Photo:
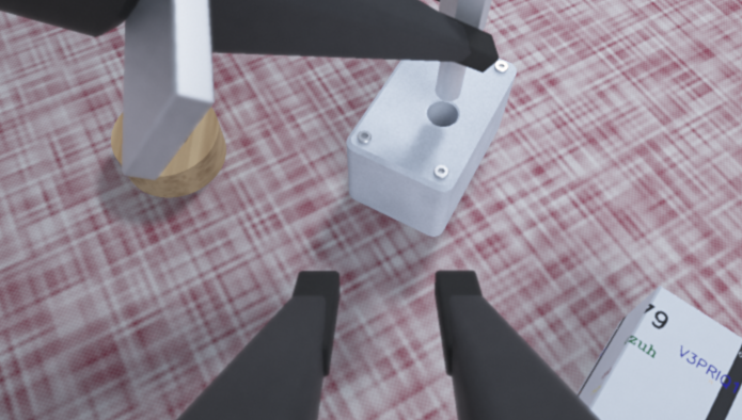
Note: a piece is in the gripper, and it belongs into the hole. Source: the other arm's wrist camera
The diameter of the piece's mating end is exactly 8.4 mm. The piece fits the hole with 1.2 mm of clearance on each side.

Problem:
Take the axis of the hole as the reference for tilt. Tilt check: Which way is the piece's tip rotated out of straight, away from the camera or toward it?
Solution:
The tip is rotated 2° away from the camera.
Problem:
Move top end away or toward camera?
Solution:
away
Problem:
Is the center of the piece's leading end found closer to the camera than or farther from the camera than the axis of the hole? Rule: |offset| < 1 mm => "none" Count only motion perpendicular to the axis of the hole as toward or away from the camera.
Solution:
none
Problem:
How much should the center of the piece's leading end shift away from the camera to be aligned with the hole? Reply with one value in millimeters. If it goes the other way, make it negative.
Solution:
-0.2
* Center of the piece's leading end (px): [447, 90]
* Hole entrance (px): [442, 112]
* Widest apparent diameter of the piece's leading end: 26 px
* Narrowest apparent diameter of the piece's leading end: 21 px
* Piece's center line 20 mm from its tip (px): [455, 50]
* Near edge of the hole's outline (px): [440, 125]
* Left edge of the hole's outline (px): [427, 110]
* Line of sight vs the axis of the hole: 37°
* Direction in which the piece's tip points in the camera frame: [-0.04, 0.46, 0.89]
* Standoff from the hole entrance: 11.7 mm
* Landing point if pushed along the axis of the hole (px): [444, 112]
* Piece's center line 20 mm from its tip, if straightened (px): [455, 48]
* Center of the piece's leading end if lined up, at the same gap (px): [446, 91]
